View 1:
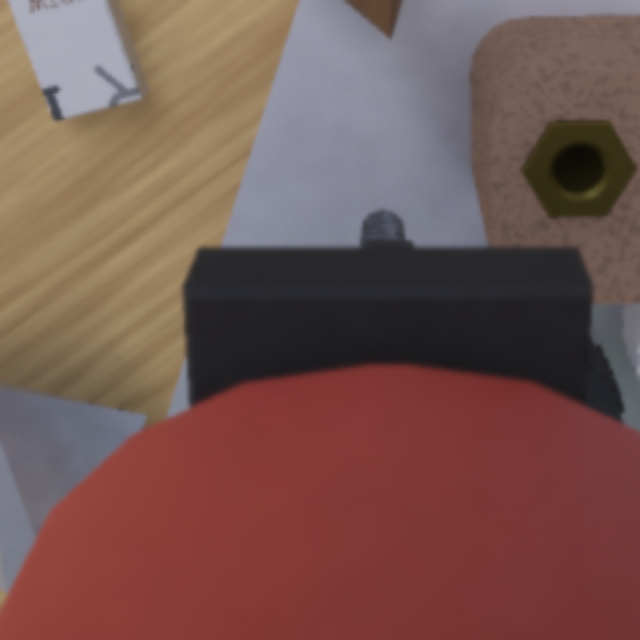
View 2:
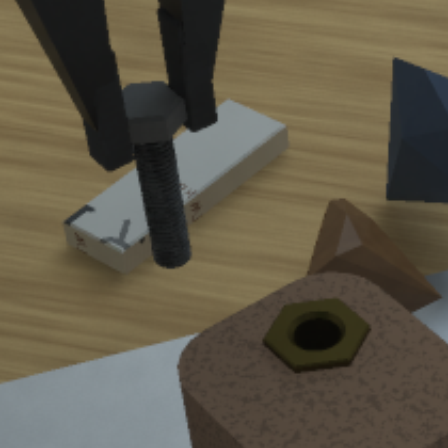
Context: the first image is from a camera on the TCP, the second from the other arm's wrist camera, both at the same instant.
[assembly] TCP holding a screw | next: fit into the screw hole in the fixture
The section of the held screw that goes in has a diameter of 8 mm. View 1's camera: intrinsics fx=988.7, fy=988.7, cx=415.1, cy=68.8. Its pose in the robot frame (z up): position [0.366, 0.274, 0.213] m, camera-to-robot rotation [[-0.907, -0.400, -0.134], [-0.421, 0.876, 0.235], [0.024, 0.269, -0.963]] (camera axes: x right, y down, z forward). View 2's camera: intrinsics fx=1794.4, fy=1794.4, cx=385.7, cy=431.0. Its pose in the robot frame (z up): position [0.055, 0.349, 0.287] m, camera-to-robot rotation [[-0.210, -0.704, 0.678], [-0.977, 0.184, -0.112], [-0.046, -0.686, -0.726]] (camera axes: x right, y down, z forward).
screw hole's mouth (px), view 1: (579, 171)
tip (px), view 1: (382, 228)
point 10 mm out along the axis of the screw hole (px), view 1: (590, 193)
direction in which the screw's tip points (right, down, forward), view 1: [-0.02, -0.27, 0.96]
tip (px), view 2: (172, 256)
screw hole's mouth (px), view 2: (316, 330)
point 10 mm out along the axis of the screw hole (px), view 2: (312, 292)
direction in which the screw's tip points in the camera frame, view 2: [0.05, 0.69, 0.73]
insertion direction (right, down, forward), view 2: [0.05, 0.69, 0.73]
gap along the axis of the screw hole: 0.1 cm
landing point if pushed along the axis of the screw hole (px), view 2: (173, 260)
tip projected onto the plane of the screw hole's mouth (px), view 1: (382, 226)
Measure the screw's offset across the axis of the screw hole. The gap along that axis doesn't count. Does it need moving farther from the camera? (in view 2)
No.
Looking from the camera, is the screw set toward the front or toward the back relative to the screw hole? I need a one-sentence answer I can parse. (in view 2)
It is set toward the back.
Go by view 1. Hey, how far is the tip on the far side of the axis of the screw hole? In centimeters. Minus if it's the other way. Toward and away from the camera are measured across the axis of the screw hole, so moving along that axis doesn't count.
0.2
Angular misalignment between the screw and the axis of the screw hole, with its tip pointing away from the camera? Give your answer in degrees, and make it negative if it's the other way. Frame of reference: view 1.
0.0
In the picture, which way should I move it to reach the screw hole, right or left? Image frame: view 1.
right
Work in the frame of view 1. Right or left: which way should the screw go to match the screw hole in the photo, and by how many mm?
Right, 37 mm
